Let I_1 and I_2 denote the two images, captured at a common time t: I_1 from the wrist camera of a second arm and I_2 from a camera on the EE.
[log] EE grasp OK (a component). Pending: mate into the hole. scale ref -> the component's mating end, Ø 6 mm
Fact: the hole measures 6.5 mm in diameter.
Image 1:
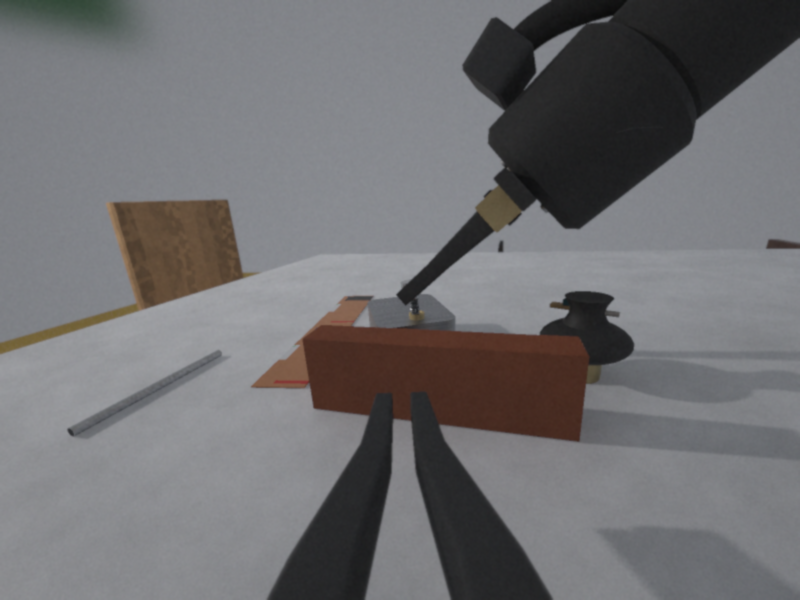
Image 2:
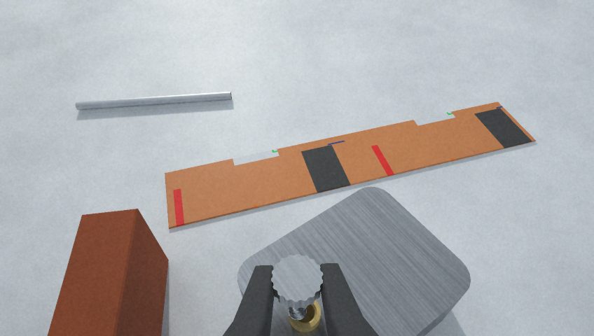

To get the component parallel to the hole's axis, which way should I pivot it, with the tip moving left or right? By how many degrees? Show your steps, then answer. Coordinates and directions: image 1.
Tip at (415, 313)
10 mm back along its center line: (413, 298)
If it were straight, that would be at (414, 298)
The difference has a component of 1.1 px left
At about 1.52 px/mm, that's 1.1 / 1.52 = 0.7 mm
Its upper end leans asin(0.7 / 10) = 4° that way, so its tip points right
=> left, 4°
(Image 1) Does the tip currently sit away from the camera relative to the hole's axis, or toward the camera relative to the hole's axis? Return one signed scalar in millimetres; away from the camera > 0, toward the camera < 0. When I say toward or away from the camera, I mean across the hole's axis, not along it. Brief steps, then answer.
Image 1: tip at (415, 313), hole at (416, 312)
Image 2: tip at (297, 311), hole at (304, 311)
Let g be the gap along the axis, d the offset away from image 1's camera, and s the offset to the right in image 1
s ≈ -0.8 mm
In image 1 it looks -0.3 mm out along the axis: 0.95 g + 0.32 d = -0.3
In image 2 it looks -2.3 mm across the axis (right is positive): 0.92 d + 0.39 s = -2.3
Solving: g = 0.4 mm, d = -2.2 mm
=> -2.2
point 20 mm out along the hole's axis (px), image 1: (415, 283)
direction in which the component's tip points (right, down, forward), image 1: [0.13, 0.96, 0.26]
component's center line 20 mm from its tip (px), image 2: (297, 280)
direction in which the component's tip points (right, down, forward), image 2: [0.00, 0.71, 0.71]
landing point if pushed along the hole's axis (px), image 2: (297, 311)
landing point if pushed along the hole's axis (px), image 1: (415, 313)
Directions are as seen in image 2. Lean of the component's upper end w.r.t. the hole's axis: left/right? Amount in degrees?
right, 1°
